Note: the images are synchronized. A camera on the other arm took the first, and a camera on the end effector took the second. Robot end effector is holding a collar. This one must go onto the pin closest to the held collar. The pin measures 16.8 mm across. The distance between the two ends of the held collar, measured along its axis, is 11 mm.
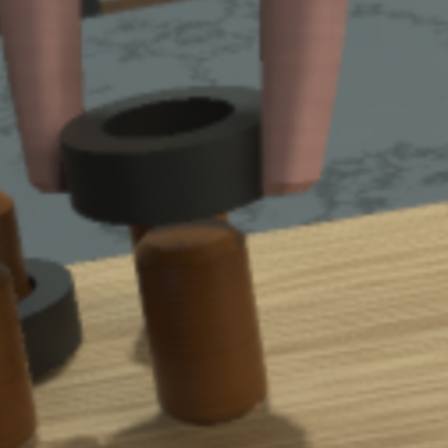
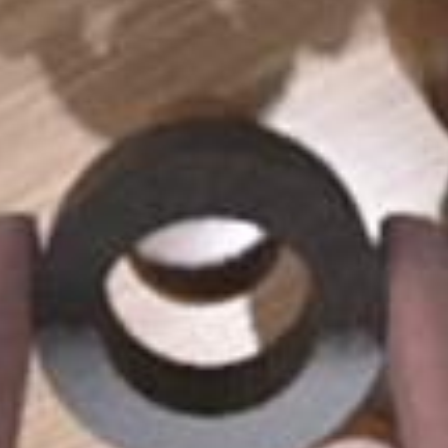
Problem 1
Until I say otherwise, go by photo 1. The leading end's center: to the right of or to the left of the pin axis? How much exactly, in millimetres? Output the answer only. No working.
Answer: 0.3 mm left

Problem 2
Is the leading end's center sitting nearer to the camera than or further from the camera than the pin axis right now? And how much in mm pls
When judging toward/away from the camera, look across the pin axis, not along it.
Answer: 0.7 mm further

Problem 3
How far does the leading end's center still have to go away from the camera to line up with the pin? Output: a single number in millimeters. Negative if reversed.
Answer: -0.7
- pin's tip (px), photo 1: (187, 232)
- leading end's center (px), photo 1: (178, 187)
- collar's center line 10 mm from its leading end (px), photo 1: (168, 121)
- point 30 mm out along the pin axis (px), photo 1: (156, 32)
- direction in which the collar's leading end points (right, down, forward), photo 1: [0.16, 0.96, 0.22]
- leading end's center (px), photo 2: (208, 273)
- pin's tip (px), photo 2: (202, 241)
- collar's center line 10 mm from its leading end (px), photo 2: (210, 320)
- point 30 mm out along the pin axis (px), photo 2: (205, 391)
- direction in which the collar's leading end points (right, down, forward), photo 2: [0.00, -0.33, 0.94]
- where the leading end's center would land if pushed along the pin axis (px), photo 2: (207, 246)
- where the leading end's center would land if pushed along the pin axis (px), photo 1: (185, 231)
